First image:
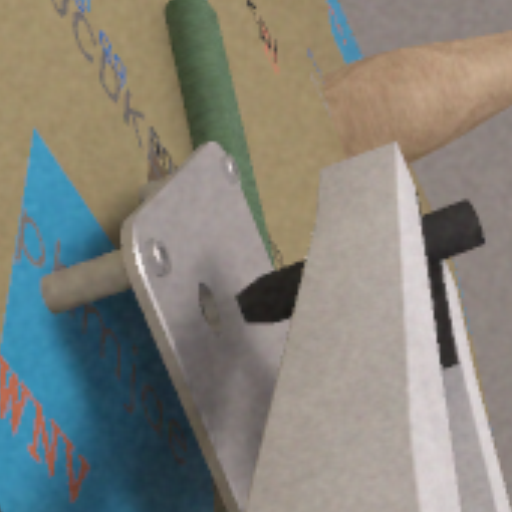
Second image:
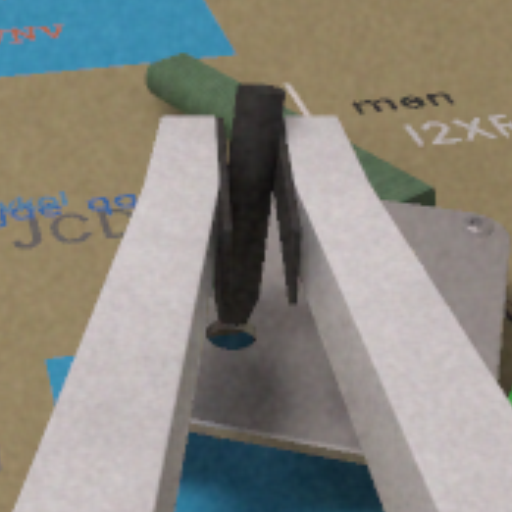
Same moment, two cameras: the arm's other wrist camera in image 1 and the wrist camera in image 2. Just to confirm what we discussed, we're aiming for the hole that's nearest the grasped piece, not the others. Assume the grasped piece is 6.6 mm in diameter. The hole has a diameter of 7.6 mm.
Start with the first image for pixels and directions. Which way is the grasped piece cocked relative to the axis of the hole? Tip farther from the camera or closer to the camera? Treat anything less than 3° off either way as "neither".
closer

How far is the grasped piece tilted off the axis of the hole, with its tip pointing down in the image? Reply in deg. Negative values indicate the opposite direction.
2

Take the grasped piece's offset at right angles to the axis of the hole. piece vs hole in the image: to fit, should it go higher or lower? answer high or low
high

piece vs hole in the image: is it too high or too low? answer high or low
low

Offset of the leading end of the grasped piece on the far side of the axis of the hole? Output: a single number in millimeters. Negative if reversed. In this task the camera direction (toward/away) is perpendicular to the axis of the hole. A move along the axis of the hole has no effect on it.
-2.8

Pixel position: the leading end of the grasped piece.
(240, 310)

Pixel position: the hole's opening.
(210, 308)

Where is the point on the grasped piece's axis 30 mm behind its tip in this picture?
(451, 230)

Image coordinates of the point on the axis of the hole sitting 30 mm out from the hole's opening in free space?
(420, 237)

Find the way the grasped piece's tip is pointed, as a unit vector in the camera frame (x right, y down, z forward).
[-0.93, 0.35, -0.08]

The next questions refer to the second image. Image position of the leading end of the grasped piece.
(232, 320)

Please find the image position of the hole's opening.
(231, 333)

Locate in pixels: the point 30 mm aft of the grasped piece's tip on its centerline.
(258, 113)

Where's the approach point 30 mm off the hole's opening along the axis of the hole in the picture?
(236, 152)

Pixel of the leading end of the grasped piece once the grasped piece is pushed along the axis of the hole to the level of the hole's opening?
(232, 347)

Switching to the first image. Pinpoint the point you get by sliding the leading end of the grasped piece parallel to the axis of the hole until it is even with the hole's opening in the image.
(207, 321)
